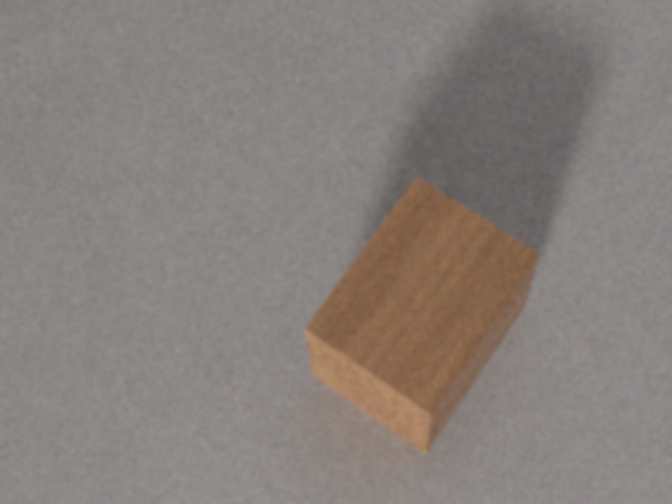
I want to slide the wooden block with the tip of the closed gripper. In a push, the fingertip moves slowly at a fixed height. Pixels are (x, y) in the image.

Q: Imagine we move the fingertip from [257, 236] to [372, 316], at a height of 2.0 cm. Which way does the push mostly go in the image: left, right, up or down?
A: right

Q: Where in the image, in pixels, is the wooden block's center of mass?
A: [421, 317]

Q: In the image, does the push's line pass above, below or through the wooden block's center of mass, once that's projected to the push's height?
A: Below it

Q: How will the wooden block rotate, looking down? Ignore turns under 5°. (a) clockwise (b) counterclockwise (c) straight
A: b
